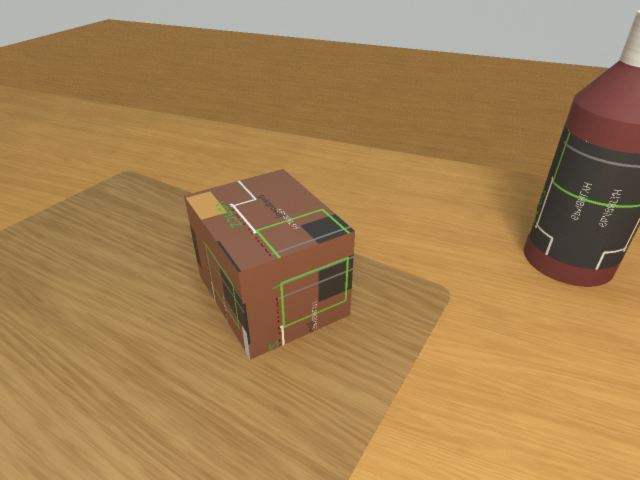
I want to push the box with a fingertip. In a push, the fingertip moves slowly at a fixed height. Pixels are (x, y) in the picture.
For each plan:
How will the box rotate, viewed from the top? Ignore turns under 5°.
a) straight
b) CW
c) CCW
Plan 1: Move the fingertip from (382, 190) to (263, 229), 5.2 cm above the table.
a
